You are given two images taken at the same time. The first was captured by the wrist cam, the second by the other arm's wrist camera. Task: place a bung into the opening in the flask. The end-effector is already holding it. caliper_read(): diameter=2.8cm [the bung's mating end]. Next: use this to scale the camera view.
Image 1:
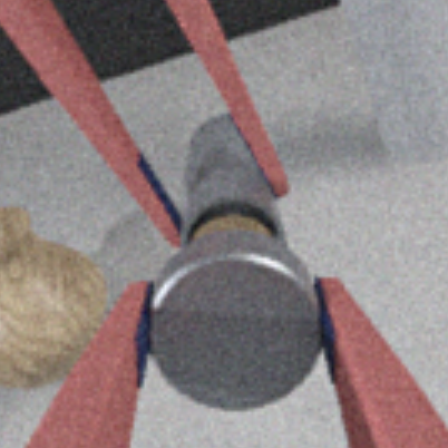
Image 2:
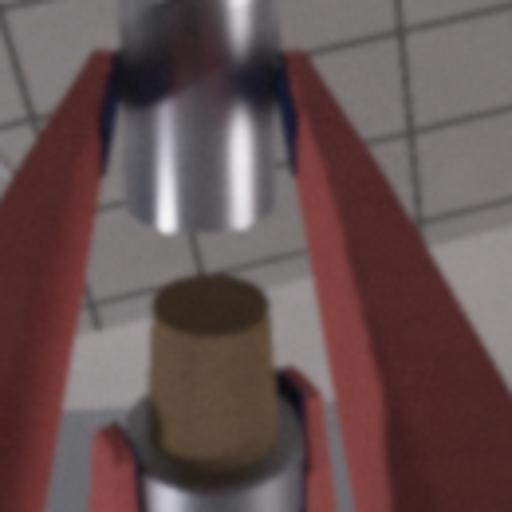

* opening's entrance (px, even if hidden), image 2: (200, 198)

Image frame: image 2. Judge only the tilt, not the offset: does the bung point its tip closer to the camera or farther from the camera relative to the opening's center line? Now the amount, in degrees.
0°
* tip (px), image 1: (232, 258)
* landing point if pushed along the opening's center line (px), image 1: (232, 231)

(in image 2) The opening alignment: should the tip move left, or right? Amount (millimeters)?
left, 1.9 mm

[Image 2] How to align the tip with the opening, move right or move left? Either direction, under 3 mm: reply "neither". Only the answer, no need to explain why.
neither
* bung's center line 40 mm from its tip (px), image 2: (212, 471)
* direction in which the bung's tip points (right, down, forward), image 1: [0.00, -0.34, 0.94]
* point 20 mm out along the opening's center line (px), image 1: (234, 272)
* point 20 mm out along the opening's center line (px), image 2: (201, 284)
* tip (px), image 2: (210, 303)
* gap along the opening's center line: 21.7 mm
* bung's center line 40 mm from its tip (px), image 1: (234, 326)
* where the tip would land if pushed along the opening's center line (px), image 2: (209, 207)

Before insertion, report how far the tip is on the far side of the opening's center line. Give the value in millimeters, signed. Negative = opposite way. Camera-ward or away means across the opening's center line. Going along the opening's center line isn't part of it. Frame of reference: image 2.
-4.5

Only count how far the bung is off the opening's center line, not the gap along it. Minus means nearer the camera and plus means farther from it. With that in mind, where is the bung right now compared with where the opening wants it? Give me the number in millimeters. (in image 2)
-4.5 mm
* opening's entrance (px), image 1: (233, 246)

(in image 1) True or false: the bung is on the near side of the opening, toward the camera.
True
